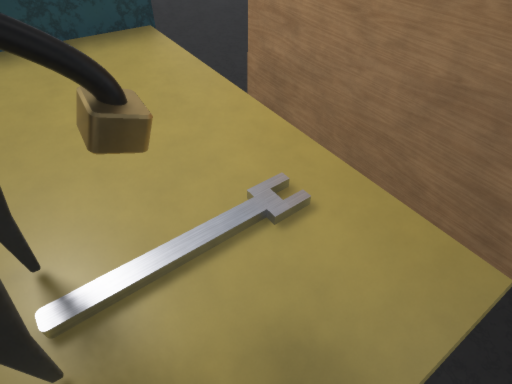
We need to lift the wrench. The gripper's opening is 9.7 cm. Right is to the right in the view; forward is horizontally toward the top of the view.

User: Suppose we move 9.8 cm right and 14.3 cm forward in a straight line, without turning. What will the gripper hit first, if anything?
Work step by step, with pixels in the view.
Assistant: Path of the gripper's tip: (45, 317) to (196, 191)
Height above the table: 0.5 cm to 0.5 cm
After 9.9 cm, a finger hits the wrench at (158, 268).
Answer: The wrench
